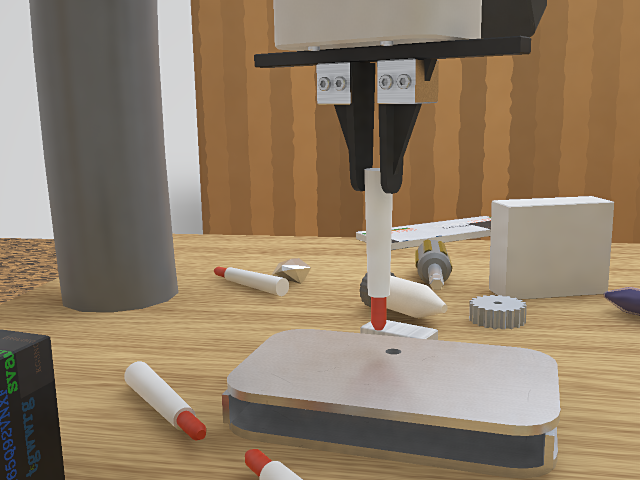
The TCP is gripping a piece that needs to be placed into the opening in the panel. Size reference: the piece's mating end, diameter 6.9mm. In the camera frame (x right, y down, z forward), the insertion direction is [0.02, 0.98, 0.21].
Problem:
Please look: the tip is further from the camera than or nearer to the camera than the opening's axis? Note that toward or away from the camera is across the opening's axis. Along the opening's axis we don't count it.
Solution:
Further
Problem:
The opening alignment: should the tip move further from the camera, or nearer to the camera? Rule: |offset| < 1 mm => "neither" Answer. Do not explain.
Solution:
Nearer
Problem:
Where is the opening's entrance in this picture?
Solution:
(393, 351)
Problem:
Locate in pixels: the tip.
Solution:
(378, 329)
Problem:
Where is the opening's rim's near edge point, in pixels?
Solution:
(393, 354)
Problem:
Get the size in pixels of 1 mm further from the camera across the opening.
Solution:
0.8
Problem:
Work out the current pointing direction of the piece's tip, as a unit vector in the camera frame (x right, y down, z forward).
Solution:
[0.02, 0.98, 0.21]
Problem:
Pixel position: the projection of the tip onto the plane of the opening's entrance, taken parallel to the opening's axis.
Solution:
(378, 347)
